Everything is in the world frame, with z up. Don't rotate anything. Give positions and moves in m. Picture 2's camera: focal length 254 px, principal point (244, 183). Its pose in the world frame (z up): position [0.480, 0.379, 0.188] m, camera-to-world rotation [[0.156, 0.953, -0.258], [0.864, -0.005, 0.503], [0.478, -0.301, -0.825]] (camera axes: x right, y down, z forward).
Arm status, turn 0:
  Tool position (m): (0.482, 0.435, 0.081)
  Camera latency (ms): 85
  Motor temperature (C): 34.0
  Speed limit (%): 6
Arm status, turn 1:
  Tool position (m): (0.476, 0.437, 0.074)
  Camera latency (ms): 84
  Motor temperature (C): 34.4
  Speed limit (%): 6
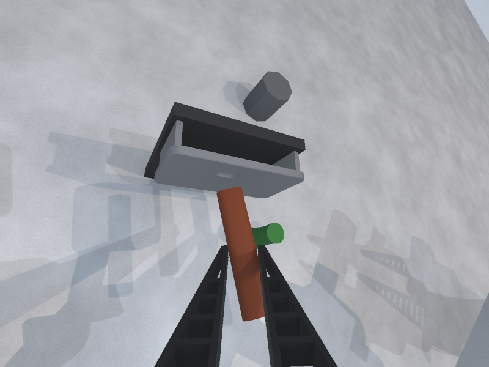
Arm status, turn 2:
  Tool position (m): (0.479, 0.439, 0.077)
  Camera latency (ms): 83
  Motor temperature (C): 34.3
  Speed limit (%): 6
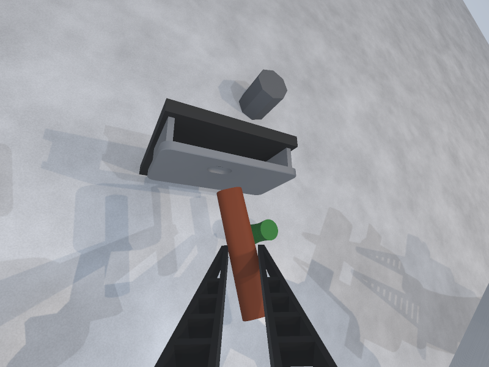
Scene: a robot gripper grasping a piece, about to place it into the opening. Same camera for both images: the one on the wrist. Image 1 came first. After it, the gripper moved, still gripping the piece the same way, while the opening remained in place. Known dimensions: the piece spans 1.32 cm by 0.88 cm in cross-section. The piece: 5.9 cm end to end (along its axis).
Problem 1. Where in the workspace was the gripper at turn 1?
(0.476, 0.437, 0.074)

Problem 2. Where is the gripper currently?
(0.479, 0.439, 0.077)

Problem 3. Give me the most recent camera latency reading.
83 ms
